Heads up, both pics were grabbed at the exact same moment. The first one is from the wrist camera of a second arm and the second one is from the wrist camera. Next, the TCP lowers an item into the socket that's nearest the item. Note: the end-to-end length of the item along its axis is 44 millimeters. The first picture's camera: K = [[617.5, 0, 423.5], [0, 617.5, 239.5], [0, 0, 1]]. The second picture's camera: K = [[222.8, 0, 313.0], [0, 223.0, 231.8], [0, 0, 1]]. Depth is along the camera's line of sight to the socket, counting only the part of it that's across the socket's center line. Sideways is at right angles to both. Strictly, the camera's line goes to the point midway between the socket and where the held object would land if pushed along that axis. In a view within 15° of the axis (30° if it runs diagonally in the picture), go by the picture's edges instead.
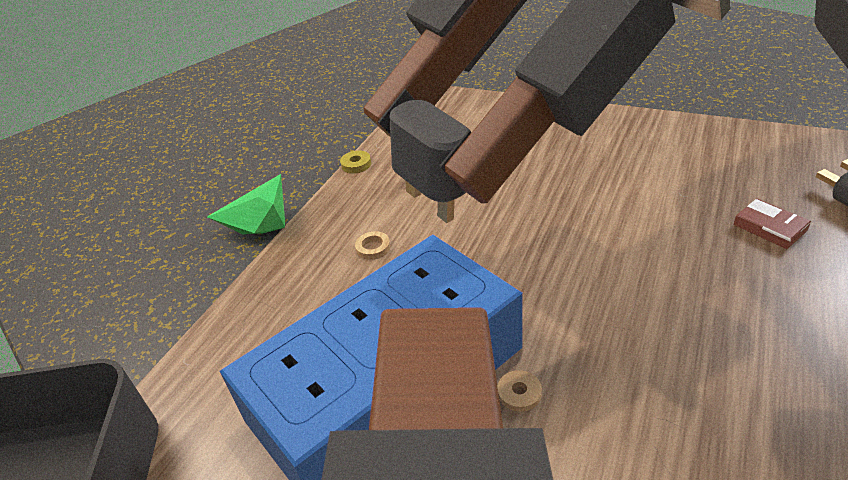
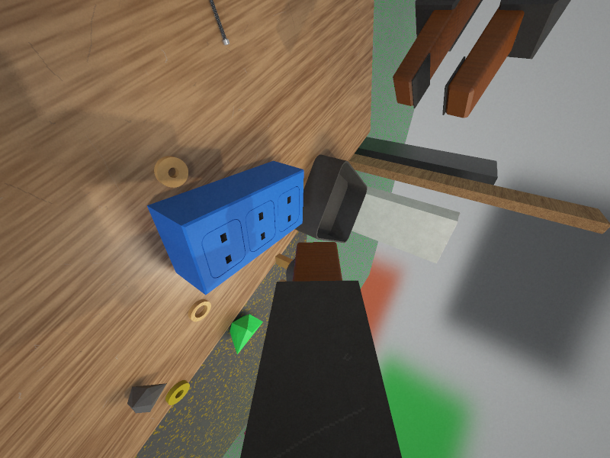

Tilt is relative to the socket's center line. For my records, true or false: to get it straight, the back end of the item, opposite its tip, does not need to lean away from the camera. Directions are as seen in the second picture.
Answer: False
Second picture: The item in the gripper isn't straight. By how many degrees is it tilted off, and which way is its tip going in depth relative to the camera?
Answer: 7°, tip away from the camera
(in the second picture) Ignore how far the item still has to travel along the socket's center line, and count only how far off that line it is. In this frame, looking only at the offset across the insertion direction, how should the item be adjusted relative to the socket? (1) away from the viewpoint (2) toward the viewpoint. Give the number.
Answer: 1
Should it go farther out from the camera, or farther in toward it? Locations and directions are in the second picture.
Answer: Farther out from the camera, 3.0 mm.
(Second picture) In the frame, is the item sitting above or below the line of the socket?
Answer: Above
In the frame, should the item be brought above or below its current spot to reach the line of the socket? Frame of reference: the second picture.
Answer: Below
